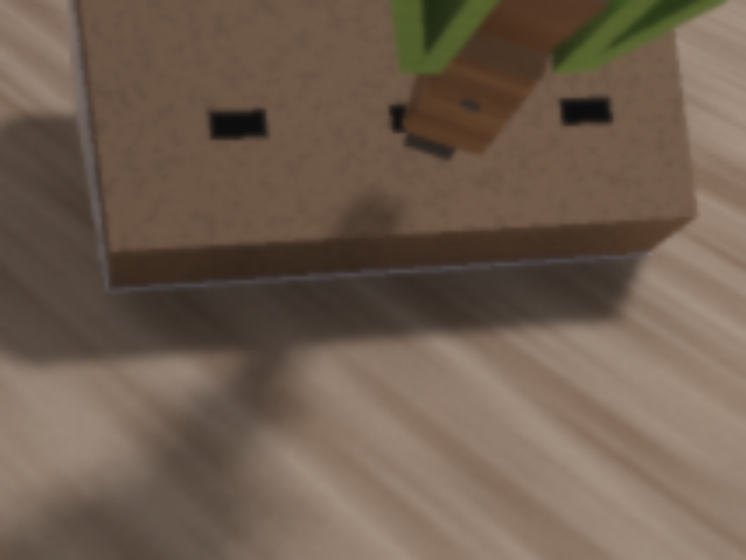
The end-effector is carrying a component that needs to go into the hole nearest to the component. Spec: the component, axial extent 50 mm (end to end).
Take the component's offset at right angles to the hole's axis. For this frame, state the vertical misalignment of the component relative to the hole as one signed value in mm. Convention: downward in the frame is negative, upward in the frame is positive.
-3 mm

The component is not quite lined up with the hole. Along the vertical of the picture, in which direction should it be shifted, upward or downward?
Upward

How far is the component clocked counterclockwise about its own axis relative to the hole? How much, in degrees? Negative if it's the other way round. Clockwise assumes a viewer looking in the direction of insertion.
-21.3

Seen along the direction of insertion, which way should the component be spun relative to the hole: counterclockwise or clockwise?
It should be spun counterclockwise.

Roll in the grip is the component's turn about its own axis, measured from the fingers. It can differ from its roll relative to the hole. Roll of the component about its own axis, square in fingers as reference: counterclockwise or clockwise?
clockwise
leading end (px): (428, 143)
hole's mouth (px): (417, 117)
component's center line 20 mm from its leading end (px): (468, 82)
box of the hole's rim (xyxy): [390, 104, 444, 130]
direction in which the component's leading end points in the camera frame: [-0.35, 0.06, 0.93]
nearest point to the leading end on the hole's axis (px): (424, 106)
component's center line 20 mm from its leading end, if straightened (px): (468, 82)
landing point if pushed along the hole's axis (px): (422, 154)
